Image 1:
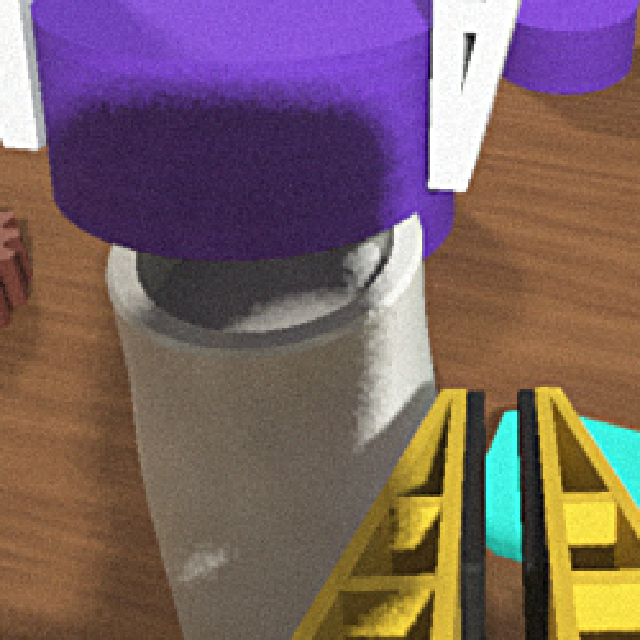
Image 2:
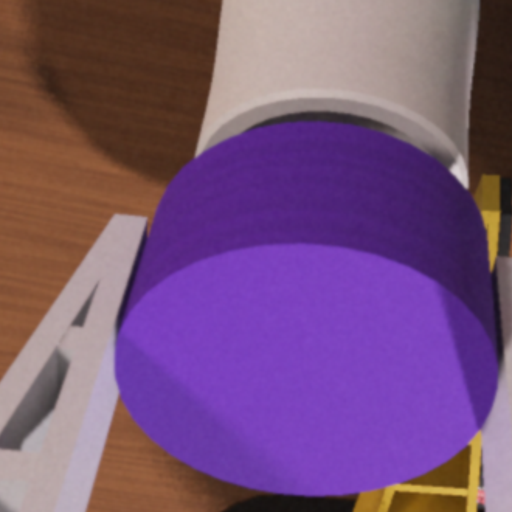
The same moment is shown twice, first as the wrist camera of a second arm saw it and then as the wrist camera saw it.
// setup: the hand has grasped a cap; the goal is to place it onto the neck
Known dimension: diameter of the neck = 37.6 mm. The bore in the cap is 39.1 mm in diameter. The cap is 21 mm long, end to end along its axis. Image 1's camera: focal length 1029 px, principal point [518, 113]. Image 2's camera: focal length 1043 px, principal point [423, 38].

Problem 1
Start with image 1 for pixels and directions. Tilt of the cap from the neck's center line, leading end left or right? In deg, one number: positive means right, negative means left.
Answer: -5

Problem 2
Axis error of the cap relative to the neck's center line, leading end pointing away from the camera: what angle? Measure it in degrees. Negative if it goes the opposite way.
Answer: -11

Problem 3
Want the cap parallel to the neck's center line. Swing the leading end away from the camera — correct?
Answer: Yes
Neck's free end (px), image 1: [268, 240]
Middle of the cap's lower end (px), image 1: [256, 168]
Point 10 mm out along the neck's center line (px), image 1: [259, 174]
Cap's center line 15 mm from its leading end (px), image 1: [251, 45]
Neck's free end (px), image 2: [331, 184]
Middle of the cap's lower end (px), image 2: [321, 251]
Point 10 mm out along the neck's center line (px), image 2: [323, 246]
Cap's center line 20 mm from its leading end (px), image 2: [307, 378]
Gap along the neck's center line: 11 mm
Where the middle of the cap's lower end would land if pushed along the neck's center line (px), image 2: [329, 184]
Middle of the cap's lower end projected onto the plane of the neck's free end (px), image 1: [266, 240]

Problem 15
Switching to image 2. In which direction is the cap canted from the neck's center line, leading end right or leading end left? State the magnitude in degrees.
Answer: Left, 1°

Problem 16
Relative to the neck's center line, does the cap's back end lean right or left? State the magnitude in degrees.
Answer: Right, 1°
